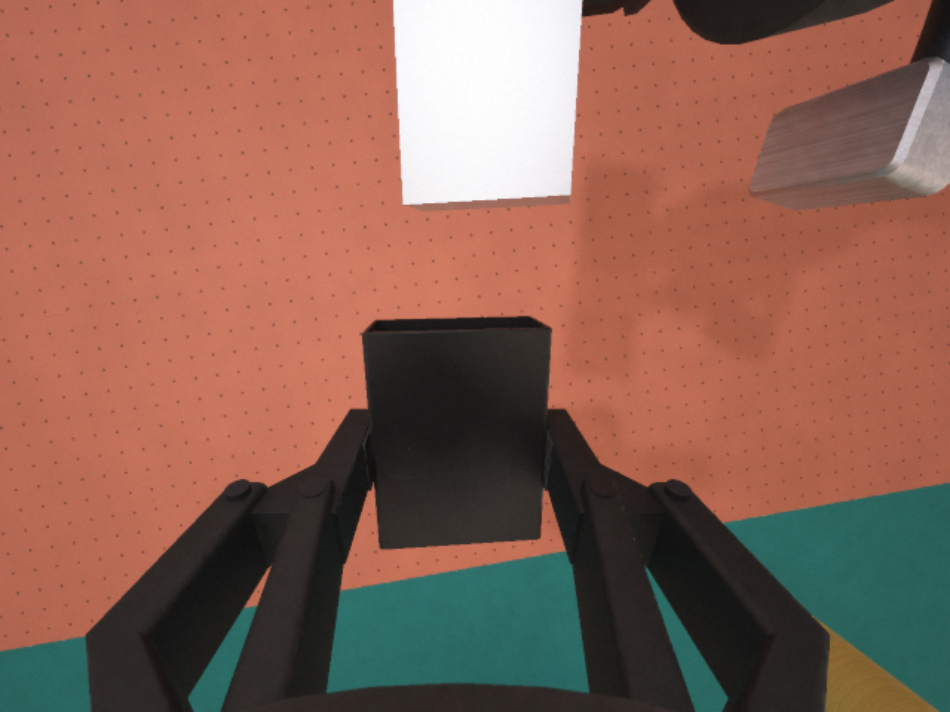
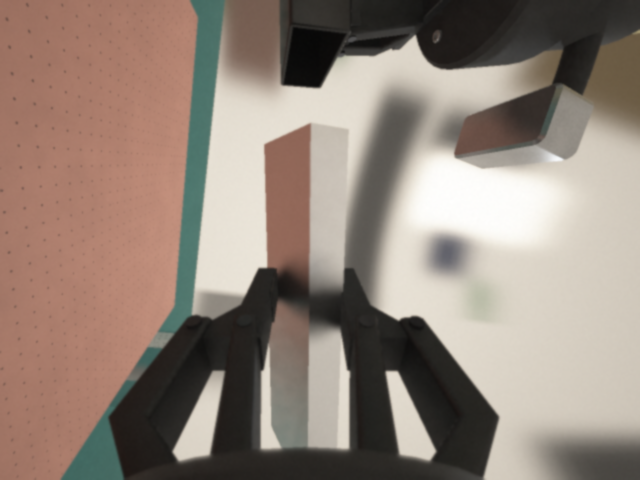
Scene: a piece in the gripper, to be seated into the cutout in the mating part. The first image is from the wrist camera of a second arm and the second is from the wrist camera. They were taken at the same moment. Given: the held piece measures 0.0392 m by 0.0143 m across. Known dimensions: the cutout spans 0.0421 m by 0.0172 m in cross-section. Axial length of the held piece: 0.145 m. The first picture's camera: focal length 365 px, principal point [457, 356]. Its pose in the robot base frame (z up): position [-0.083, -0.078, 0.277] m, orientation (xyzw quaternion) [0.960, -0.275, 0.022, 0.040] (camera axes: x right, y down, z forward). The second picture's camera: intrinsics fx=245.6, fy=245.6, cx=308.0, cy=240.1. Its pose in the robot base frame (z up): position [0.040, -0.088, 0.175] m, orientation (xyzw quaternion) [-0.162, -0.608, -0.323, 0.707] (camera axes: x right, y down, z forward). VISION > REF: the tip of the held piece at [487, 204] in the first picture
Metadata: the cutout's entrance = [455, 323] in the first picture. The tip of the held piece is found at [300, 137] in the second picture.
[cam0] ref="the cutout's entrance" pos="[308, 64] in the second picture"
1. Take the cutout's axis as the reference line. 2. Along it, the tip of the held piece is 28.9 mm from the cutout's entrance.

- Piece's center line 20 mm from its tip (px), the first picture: [488, 112]
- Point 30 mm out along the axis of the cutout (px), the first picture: [454, 196]
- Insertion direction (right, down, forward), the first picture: [0.01, 0.97, 0.26]
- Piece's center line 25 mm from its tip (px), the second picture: [300, 204]
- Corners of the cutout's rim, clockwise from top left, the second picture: [292, 26], [347, 33], [318, 88], [283, 85]
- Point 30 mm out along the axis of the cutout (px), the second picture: [308, 145]
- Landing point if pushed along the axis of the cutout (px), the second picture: [300, 50]
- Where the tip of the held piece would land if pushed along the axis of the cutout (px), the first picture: [486, 319]
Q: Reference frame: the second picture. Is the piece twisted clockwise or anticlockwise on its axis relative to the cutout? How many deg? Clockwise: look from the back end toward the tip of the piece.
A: 21 deg clockwise
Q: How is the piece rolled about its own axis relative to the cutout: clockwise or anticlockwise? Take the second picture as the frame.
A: Clockwise
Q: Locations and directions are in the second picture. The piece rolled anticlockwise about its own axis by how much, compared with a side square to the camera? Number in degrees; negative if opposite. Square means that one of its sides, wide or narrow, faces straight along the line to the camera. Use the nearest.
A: -29
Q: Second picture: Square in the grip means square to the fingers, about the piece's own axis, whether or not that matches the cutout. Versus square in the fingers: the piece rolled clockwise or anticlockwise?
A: Clockwise
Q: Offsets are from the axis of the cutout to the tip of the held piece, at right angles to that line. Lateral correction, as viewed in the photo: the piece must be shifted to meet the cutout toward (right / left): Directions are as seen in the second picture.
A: Right
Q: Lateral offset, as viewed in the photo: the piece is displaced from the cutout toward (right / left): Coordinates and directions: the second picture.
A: Left
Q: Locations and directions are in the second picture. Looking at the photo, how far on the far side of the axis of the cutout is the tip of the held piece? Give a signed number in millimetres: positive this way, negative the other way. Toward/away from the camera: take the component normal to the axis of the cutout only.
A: -9.2
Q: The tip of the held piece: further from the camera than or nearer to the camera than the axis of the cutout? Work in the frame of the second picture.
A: Nearer
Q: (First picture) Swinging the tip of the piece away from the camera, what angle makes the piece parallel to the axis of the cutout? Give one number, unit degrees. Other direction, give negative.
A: 0
